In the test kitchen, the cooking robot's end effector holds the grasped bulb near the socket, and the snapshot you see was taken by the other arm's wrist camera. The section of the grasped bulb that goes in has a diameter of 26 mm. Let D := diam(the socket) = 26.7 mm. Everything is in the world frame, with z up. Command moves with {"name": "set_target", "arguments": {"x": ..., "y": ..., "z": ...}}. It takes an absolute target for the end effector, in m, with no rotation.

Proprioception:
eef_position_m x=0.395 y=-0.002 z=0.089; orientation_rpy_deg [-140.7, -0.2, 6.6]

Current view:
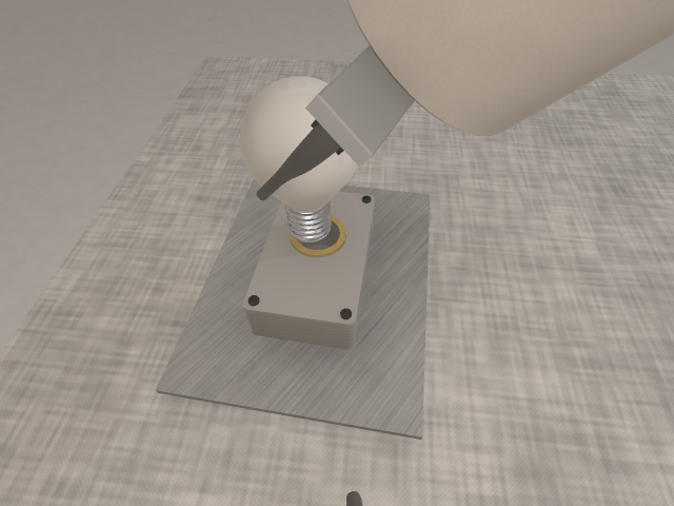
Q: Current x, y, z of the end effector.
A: x=0.395 y=-0.002 z=0.089
